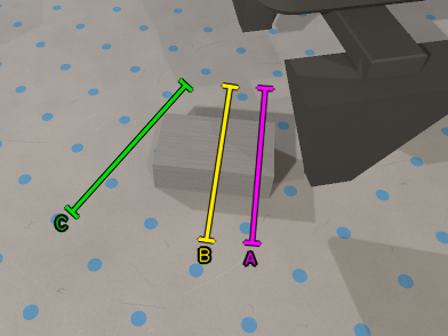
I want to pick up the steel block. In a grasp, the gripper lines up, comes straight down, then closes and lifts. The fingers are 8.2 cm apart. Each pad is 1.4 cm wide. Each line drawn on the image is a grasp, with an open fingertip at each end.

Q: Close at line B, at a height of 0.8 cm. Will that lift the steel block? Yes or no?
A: Yes
